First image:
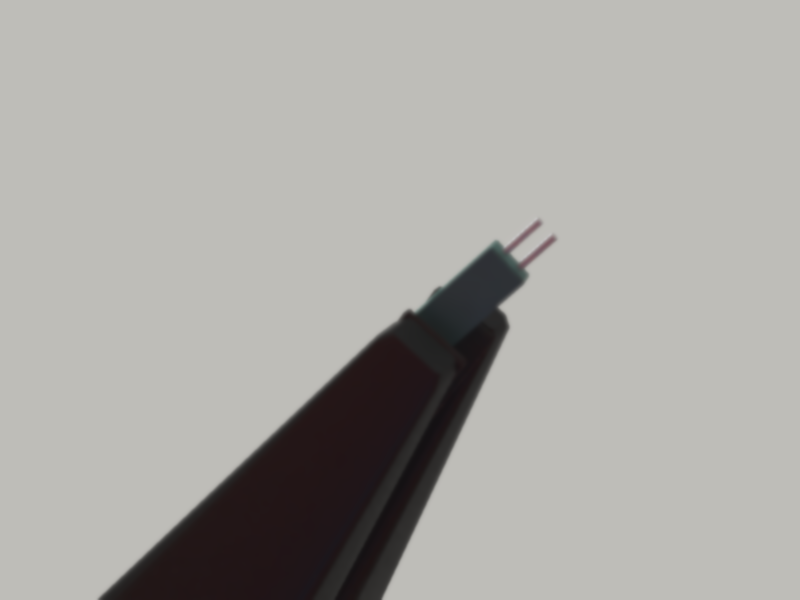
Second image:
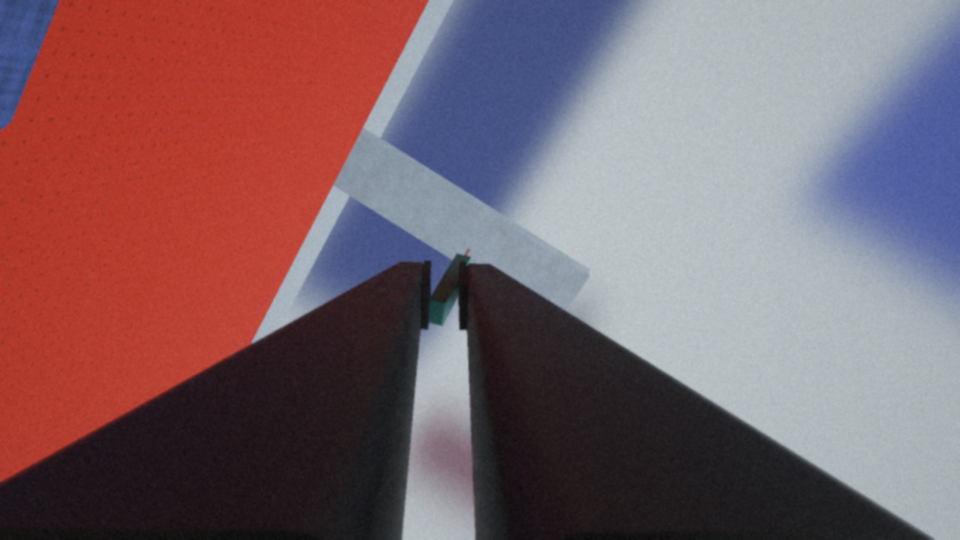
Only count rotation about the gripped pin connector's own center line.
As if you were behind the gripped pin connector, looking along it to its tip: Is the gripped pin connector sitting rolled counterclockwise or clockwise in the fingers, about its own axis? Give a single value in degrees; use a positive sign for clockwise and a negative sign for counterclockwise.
7
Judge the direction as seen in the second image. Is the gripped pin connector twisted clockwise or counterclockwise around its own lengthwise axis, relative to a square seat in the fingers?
clockwise
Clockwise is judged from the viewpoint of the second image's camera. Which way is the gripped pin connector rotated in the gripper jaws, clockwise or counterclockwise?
clockwise
